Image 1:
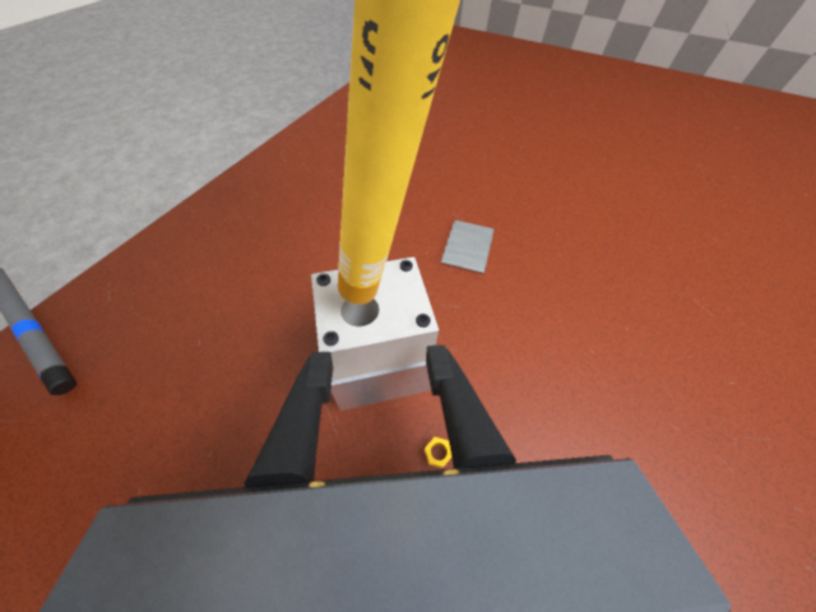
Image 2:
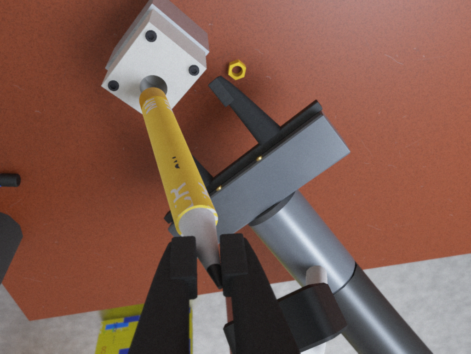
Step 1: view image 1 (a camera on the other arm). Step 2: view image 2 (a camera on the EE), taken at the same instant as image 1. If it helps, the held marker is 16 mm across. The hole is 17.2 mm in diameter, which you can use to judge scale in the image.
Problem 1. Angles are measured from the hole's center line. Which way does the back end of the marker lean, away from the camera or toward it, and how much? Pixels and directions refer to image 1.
Toward the camera, 8 degrees.

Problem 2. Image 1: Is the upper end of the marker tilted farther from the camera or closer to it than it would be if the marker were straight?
closer

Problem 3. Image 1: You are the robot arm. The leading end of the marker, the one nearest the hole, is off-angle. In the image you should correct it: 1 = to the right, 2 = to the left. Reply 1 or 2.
1
